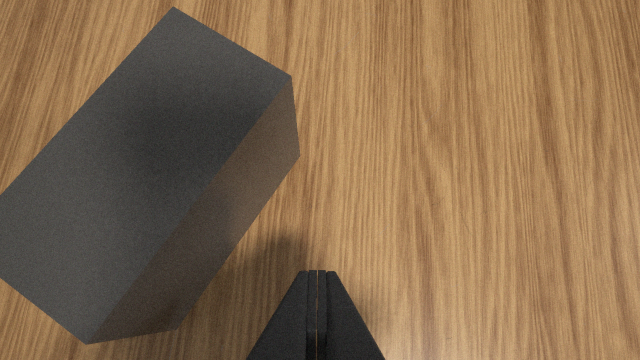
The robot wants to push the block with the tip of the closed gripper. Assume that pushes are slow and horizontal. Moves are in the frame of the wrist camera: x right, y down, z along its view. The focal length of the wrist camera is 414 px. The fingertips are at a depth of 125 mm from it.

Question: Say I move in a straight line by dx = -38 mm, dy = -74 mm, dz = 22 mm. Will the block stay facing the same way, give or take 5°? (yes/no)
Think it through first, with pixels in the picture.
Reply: The push goes from (317, 283) to (210, 59).
In the picture, it goes mostly up.
The center of mass is at (175, 187). Projected to the push's height, it's at (160, 175).
The push's line passes right of the center of mass.
Pushing up, right of the center of mass, turns it counterclockwise.
Answer: no
